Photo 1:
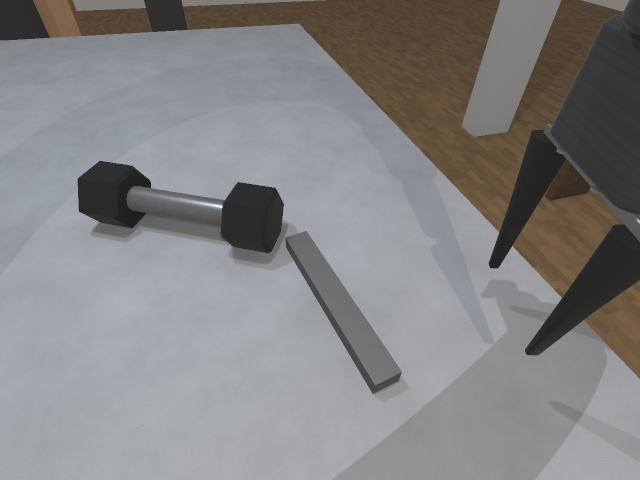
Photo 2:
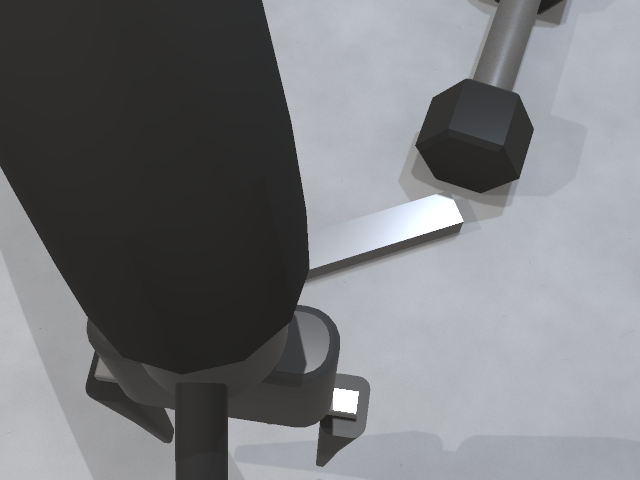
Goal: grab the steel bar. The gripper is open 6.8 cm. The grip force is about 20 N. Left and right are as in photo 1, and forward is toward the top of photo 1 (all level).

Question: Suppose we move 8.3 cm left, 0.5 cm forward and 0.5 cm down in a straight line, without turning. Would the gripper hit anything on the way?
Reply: No.
